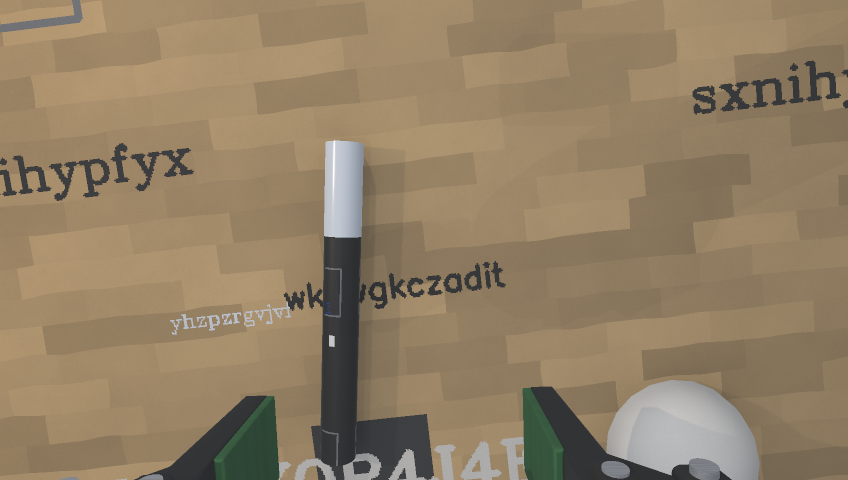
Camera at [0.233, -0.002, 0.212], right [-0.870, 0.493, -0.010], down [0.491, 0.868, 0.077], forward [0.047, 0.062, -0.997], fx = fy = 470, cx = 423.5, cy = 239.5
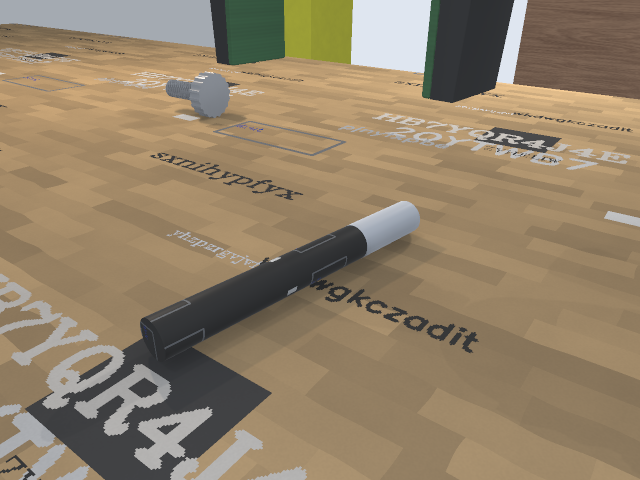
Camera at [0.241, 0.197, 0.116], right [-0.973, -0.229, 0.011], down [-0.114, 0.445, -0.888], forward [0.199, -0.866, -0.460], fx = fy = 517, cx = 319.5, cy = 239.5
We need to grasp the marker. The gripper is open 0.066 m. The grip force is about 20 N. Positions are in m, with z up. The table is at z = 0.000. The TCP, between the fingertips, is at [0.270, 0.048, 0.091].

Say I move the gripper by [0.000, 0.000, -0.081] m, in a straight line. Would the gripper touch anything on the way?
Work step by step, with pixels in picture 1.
Path of the gripper's tip: [399, 432] to [411, 343]
Height above the table: 0.091 m to 0.009 m
After 0.075 m, a finger hits the marker at [334, 374].
Answer: Yes
